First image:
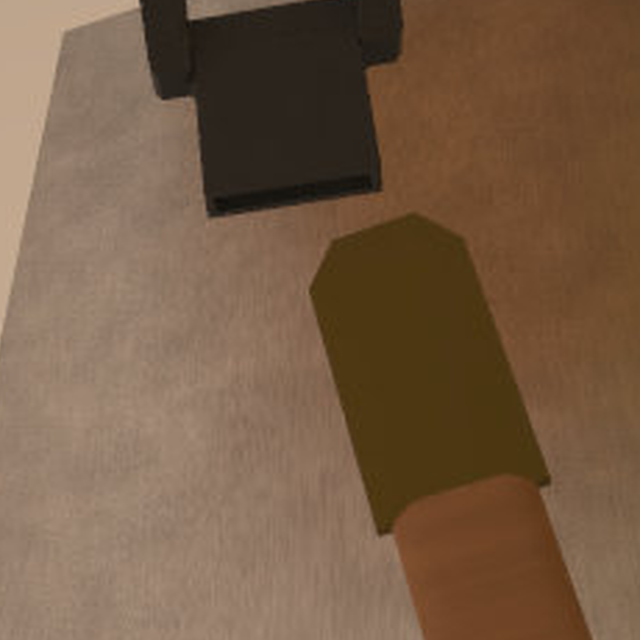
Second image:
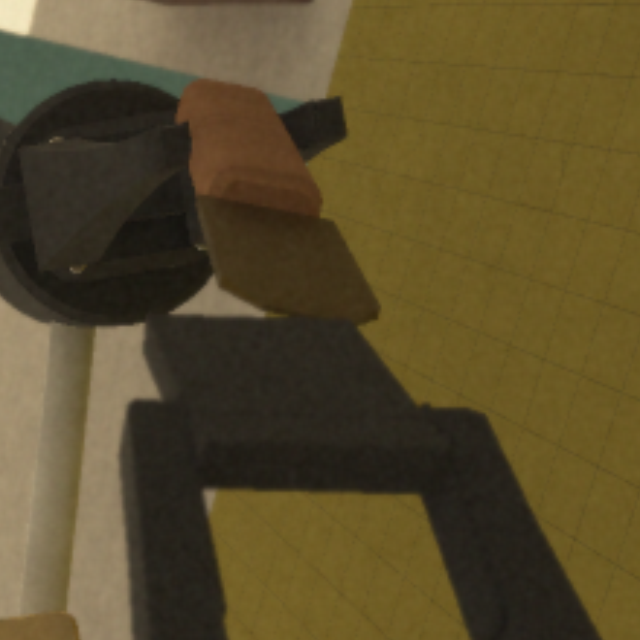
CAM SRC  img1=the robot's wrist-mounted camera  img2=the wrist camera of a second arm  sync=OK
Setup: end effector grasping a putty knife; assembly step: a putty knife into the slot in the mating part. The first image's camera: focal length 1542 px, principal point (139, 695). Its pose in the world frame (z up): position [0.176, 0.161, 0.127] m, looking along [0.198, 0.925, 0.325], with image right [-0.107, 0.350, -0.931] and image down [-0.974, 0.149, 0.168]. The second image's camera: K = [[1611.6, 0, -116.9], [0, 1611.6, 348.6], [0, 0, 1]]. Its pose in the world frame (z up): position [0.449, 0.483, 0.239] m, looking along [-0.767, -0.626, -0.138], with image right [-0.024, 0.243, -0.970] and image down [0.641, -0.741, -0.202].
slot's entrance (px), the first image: (293, 193)
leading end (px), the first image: (373, 228)
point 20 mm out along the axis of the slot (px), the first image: (306, 293)
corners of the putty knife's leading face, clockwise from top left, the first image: (332, 240), (414, 212), (415, 216), (333, 244)
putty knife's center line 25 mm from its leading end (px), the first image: (415, 357)
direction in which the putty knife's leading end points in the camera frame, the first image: [-0.15, -0.85, 0.51]
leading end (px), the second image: (307, 316)
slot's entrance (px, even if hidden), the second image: (245, 336)
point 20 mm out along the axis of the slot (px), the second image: (215, 284)
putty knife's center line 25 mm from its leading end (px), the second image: (283, 259)
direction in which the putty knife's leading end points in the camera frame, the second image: [-0.10, 0.36, -0.93]
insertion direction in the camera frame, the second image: [0.00, 0.36, -0.93]
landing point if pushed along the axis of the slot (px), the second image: (328, 345)
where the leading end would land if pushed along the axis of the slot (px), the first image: (365, 176)
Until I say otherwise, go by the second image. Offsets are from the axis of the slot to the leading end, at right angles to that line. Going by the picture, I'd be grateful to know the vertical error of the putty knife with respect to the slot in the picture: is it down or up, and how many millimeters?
Down, 1.3 mm
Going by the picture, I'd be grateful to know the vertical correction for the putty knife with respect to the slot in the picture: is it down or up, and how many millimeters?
Up, 1.3 mm
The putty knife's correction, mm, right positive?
-10.5 mm
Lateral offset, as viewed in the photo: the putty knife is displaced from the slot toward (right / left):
Right
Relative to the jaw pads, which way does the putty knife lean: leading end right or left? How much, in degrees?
11° left
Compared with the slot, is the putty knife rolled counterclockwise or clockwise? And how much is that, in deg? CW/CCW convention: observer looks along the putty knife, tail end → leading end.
8° counterclockwise
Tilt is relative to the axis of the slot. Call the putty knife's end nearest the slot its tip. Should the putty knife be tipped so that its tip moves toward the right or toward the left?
Its tip should move toward the right.
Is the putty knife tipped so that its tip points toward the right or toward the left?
Its tip points toward the left.
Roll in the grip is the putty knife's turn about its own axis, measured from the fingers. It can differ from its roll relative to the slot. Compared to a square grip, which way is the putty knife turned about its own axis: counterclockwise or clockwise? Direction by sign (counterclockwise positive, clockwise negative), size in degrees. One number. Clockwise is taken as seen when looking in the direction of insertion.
19
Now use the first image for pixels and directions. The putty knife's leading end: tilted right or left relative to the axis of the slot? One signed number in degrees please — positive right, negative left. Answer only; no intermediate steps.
-6
